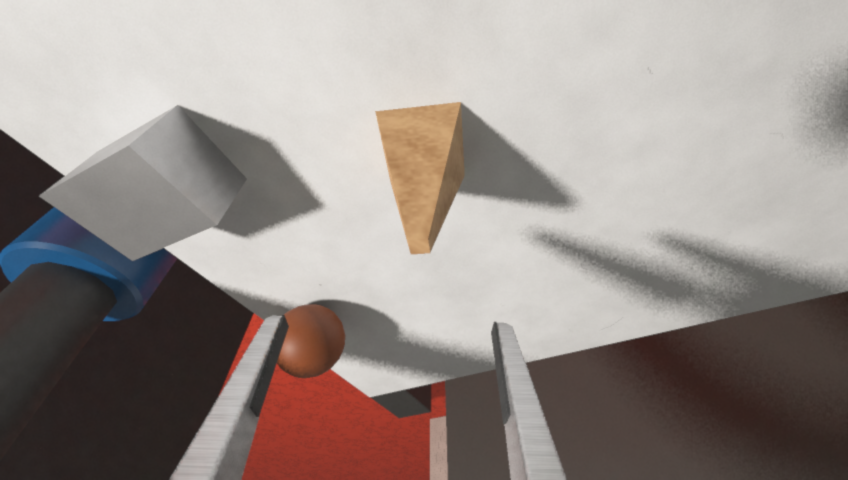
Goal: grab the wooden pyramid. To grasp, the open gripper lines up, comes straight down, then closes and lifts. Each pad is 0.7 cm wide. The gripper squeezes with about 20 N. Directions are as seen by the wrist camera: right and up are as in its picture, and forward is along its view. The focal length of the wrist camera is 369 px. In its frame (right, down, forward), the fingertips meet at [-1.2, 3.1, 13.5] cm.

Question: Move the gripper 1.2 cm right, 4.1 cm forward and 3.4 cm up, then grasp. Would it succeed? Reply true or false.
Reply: false

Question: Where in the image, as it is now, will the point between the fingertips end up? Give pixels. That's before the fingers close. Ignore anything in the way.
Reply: [422, 232]
